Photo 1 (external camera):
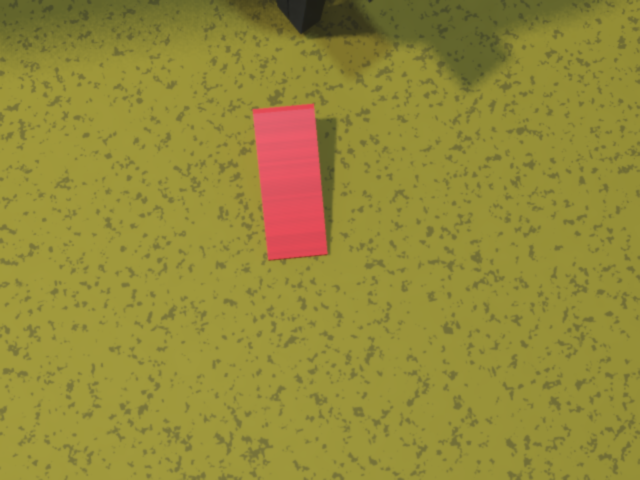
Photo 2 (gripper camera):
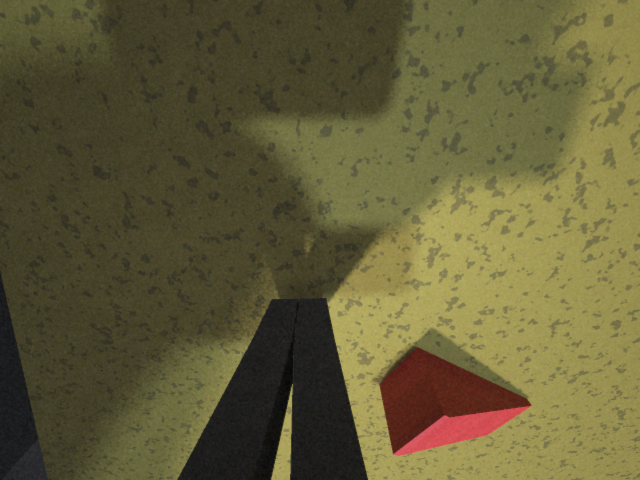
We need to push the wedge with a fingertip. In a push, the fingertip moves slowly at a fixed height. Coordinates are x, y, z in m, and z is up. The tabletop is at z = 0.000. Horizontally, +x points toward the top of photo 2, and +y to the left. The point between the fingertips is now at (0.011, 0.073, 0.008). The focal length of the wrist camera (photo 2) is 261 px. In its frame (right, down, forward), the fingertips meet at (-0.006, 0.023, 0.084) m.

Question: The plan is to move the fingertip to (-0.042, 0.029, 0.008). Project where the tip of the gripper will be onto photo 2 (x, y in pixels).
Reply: (412, 416)

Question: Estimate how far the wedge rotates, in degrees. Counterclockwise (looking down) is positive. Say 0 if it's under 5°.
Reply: 33
